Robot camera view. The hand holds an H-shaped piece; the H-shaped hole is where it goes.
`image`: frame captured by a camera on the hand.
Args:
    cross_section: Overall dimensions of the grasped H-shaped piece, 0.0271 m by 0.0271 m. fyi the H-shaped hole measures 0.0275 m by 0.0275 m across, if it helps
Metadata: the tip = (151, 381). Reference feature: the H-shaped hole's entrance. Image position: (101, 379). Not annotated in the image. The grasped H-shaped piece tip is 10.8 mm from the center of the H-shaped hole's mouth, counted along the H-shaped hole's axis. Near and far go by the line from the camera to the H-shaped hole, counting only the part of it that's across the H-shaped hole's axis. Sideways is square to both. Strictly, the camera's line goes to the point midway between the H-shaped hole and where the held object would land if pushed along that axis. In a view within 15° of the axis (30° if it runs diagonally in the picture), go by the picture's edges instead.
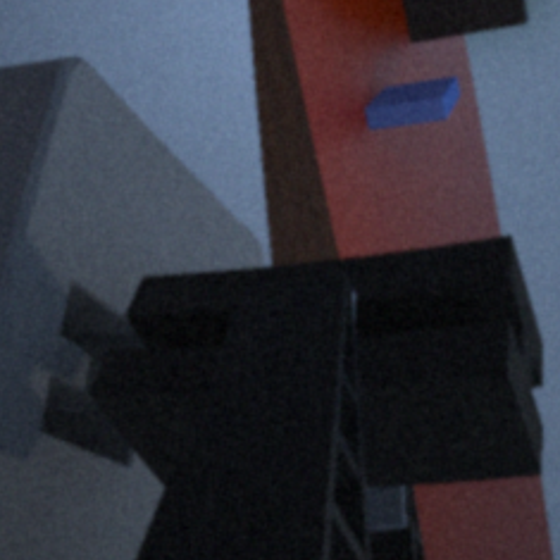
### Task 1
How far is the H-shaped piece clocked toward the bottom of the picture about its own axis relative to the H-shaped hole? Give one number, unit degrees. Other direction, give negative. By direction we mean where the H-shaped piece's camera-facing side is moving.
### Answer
-22

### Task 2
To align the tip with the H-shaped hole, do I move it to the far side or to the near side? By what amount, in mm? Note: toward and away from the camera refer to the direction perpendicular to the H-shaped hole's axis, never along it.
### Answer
far side, 0.1 mm
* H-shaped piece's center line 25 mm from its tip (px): (283, 378)
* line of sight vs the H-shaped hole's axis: 55 degrees
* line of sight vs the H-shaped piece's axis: 58 degrees
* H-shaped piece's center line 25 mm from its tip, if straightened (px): (283, 384)
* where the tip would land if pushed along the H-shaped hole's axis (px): (101, 379)
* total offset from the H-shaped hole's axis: 0.1 mm
